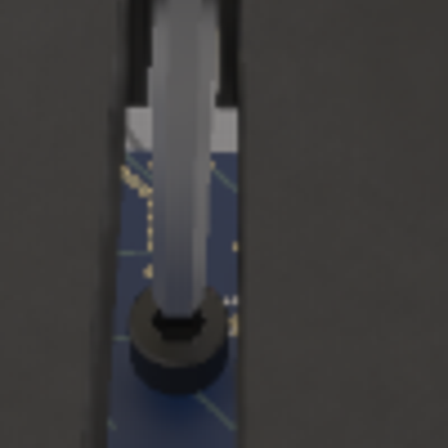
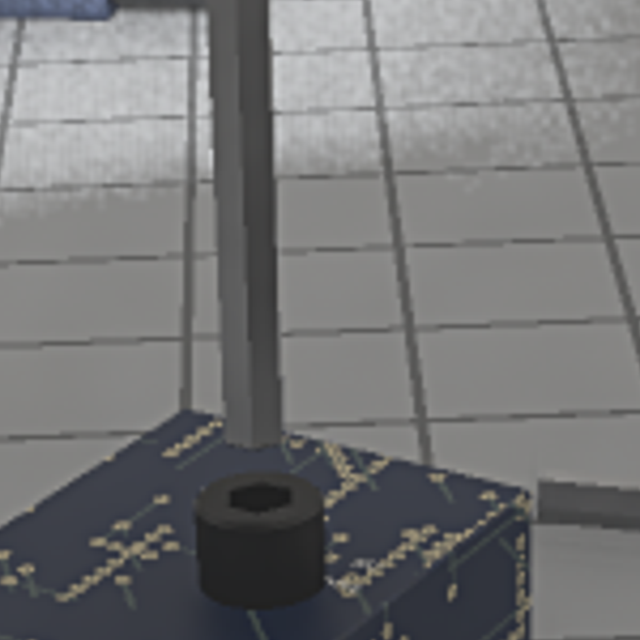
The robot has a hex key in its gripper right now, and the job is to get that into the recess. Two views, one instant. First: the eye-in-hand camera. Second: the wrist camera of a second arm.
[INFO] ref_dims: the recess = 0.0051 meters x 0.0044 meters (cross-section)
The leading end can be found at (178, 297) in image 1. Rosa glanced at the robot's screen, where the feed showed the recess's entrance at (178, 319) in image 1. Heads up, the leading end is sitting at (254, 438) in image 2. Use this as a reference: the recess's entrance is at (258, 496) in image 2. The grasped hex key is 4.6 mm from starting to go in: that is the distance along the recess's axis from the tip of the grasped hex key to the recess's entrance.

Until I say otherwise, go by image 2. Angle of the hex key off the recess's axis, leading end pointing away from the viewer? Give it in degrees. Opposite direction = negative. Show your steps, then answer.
If it were straight, the hex key would be seen about 65° from end-on
It's seen about 65° from end-on
Its top leans 65 - 65 = 0°
Answer: 0
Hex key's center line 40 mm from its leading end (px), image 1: (183, 44)
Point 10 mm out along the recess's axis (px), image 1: (178, 267)
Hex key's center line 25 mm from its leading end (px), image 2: (242, 99)
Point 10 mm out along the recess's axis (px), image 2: (252, 368)
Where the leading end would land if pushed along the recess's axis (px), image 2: (257, 497)
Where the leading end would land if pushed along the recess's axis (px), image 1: (178, 320)
